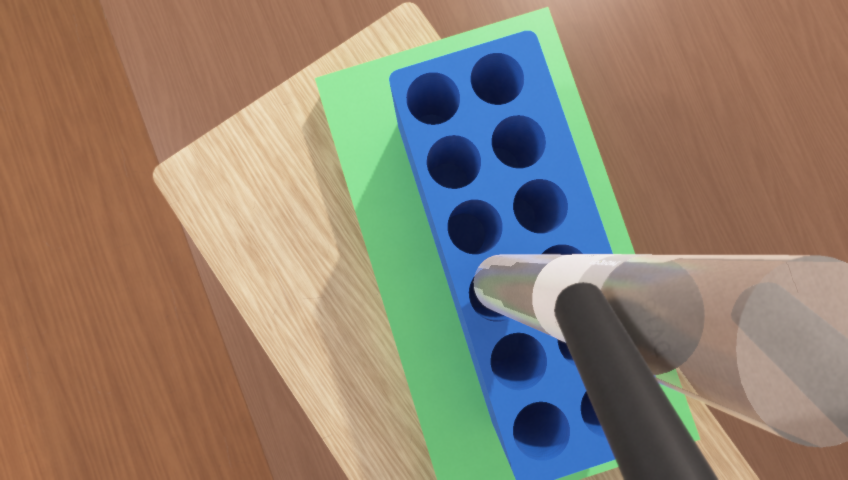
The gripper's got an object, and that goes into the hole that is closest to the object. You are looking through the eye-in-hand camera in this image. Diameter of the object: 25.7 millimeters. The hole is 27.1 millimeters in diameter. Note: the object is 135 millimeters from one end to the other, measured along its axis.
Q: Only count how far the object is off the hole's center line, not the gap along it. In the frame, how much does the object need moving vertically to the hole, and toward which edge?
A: 5.7 mm, toward the bottom edge
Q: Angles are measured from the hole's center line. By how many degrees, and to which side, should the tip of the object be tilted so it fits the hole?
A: 8.1° to the right
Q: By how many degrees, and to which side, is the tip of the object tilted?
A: 8.1° to the left
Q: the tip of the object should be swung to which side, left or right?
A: right
